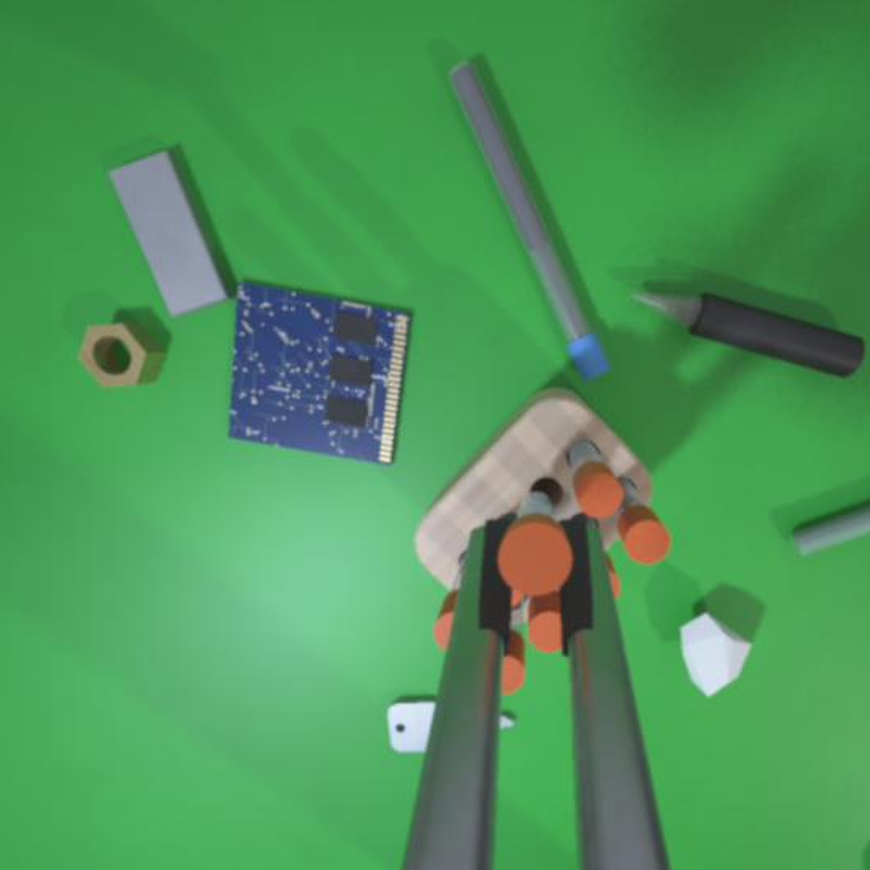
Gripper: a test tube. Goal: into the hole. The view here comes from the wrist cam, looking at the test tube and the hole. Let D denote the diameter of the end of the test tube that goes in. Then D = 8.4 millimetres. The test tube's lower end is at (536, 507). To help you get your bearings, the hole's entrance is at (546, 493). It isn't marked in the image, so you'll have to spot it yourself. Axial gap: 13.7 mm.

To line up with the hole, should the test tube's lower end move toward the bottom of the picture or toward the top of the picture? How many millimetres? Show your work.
Tip at (536, 507), hole at (546, 493)
Gap along the axis ≈ 13.7 mm
Pushed straight in, it lands at (536, 494)
Its miss has a component of 1.2 px toward the bottom of the picture
Scale that way ≈ 3.3 px/mm
Offset = 1.2 / 3.3 = 0.4 mm
=> up, 0.4 mm

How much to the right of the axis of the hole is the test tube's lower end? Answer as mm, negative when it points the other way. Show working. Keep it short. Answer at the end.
Tip at (536, 507), hole at (546, 493)
Gap along the axis ≈ 13.7 mm
Pushed straight in, it lands at (536, 494)
Its miss has a component of 9.7 px to the left
Scale that way ≈ 3.41 px/mm
Offset = 9.7 / 3.41 = 2.8 mm
=> -2.8

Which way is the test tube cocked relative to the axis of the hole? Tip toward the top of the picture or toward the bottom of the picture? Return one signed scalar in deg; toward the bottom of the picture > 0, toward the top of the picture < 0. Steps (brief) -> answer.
Tip at (536, 507)
50 mm back along its center line: (535, 531)
If it were straight, that would be at (536, 579)
The difference has a component of 46.2 px toward the top of the picture
At about 5.04 px/mm, that's 46.2 / 5.04 = 9.2 mm
Its tail end leans asin(9.2 / 50) = 11° that way, so its tip points toward the bottom of the picture
=> 11

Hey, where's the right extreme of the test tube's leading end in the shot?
(550, 507)

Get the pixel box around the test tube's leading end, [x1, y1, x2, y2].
[522, 493, 550, 520]

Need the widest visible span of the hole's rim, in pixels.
34 px

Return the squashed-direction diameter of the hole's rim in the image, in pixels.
32 px

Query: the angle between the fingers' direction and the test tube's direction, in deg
41°
